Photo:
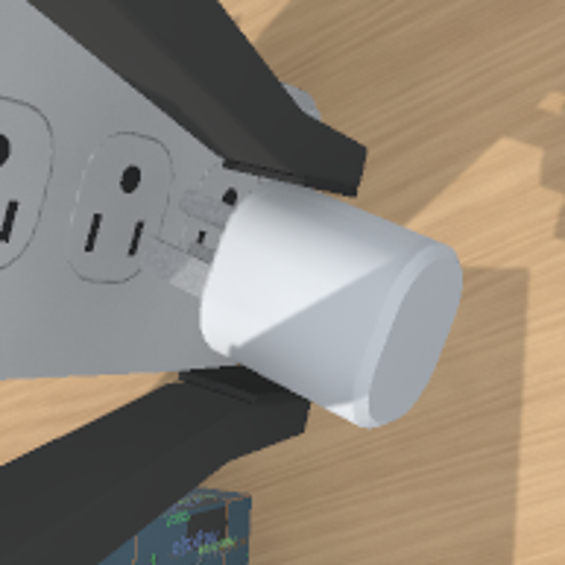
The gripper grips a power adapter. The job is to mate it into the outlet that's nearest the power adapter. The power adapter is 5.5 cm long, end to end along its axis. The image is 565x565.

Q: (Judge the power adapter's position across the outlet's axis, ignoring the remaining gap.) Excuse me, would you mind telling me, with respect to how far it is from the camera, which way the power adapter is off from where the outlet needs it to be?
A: Too far from the camera
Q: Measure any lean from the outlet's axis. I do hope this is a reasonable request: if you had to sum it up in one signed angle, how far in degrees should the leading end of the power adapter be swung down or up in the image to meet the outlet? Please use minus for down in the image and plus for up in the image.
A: -4°
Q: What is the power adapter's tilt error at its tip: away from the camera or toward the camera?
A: The tip is off by 2° away from the camera.
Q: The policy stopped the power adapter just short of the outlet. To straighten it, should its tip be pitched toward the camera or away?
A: Its tip should be pitched toward the camera.
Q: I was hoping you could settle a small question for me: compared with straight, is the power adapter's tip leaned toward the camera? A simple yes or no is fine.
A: No
